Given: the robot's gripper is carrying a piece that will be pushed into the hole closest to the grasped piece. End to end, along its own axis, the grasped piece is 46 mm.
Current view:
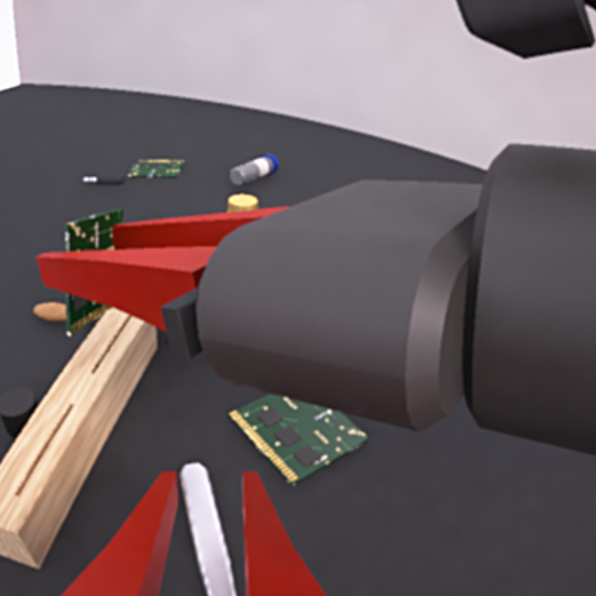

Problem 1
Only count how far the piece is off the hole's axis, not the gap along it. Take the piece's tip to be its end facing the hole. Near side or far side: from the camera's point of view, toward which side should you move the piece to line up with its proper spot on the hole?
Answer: Far side
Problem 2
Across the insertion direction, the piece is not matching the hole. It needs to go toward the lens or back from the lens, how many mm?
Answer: Back from the lens, 3.4 mm.
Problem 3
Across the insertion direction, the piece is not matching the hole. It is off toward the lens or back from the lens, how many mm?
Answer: Toward the lens, 3.4 mm.
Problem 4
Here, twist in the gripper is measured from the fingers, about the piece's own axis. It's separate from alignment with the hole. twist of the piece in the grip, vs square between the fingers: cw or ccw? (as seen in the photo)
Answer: ccw
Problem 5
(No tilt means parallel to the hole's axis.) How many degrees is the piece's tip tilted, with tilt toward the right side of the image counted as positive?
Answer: -8°
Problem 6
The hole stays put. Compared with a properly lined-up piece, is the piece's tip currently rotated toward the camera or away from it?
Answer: The tip is rotated 15° toward the camera.
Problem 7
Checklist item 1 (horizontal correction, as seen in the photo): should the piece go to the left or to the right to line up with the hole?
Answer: Right
